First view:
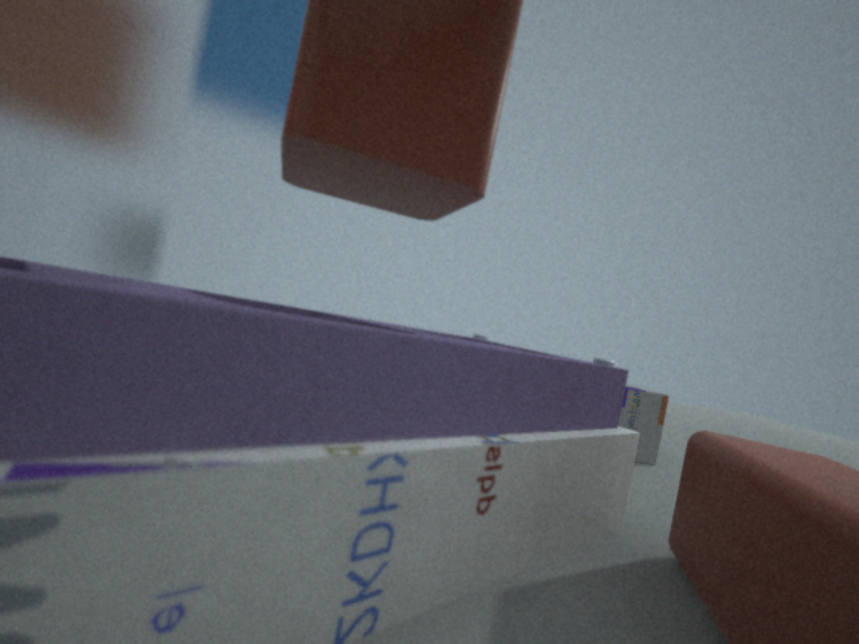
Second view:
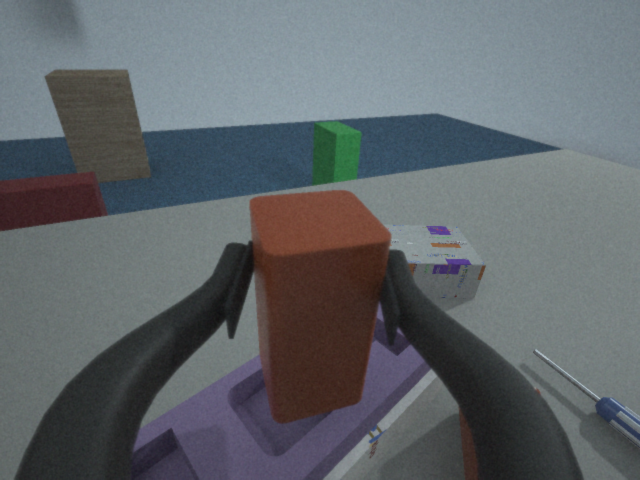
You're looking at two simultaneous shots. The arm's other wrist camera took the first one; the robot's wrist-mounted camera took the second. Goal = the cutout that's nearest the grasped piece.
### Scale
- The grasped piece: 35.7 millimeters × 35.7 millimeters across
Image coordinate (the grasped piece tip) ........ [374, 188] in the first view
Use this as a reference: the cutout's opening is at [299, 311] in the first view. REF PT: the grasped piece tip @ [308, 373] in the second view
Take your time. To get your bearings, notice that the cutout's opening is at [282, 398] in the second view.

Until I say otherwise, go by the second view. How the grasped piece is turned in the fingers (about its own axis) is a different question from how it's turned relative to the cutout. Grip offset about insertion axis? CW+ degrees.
-18.0°
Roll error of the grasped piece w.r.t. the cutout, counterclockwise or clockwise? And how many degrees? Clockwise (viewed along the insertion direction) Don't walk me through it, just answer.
Clockwise, 25.2 degrees
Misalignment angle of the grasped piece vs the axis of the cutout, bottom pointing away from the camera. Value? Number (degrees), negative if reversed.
0.4
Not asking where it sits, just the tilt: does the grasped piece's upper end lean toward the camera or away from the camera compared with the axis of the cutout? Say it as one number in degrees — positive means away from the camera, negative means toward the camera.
-0.4
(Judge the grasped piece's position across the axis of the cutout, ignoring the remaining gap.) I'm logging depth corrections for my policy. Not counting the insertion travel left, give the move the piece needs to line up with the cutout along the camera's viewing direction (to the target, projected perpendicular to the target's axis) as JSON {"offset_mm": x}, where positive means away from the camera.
{"offset_mm": 7.4}
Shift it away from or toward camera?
Away
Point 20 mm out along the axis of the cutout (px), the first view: [316, 219]
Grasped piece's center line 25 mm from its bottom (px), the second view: [310, 330]
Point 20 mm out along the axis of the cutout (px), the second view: [281, 370]
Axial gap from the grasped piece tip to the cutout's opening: 27.2 mm
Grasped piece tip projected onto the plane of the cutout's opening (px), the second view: [307, 412]
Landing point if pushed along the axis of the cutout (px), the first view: [348, 321]
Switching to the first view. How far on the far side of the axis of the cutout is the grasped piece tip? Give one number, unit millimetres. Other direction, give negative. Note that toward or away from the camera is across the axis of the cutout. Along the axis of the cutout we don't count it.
-9.1
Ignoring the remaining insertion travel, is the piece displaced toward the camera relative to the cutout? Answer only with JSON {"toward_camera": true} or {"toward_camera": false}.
{"toward_camera": true}
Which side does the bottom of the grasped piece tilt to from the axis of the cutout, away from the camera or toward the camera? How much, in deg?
Away, 0.4 degrees
